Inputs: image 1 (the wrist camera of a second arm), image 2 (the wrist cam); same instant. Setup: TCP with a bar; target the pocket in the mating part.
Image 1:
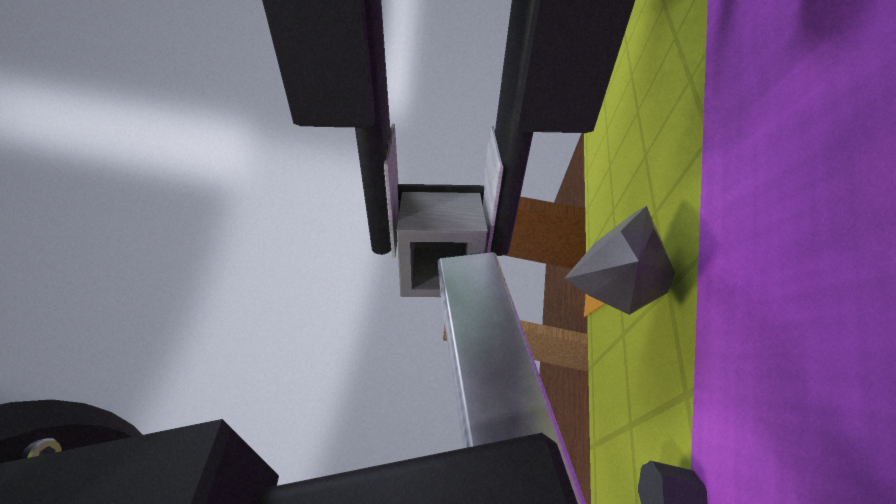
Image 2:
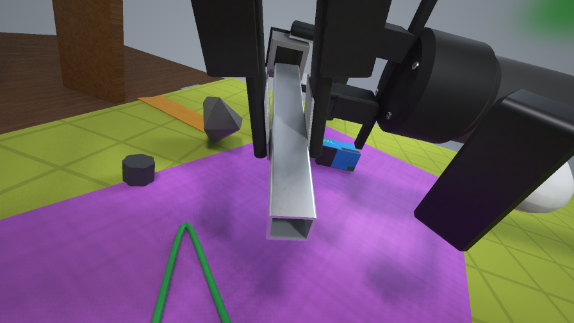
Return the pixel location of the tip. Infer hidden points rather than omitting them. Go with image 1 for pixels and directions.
[467, 277]
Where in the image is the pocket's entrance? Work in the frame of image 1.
[441, 267]
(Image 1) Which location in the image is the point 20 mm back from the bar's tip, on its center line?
[481, 336]
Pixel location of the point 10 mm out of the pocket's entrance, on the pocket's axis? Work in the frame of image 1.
[441, 292]
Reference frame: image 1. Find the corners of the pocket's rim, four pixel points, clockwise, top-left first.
[410, 241], [473, 242], [469, 289], [411, 289]
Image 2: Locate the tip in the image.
[285, 75]
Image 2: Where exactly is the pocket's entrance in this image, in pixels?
[287, 62]
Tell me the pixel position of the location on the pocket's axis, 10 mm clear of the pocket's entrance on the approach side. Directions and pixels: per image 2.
[288, 67]
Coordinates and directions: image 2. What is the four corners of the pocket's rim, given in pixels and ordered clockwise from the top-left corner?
[276, 45], [303, 51], [297, 77], [272, 72]
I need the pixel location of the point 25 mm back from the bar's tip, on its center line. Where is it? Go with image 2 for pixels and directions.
[286, 96]
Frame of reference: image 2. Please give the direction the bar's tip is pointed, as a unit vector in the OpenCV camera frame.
[-0.02, -0.71, 0.71]
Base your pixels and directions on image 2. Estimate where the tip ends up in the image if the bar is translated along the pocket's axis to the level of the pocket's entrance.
[285, 72]
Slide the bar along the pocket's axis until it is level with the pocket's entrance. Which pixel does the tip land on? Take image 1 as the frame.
[466, 266]
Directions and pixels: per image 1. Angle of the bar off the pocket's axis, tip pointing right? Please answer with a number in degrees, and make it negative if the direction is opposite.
-5
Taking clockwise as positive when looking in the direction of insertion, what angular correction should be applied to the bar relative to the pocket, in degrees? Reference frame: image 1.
5°
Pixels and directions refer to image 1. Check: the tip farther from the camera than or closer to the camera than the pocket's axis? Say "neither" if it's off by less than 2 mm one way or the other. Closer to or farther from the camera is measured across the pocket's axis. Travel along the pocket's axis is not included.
neither
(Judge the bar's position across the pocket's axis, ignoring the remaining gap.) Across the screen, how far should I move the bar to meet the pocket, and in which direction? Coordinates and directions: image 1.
6.8 mm to the left
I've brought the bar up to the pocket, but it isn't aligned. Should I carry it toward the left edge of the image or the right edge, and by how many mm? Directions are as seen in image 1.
The left edge, 6.8 mm
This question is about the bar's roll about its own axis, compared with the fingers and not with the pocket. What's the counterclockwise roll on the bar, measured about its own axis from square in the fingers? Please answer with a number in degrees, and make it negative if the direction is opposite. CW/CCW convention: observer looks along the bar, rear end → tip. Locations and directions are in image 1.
-6
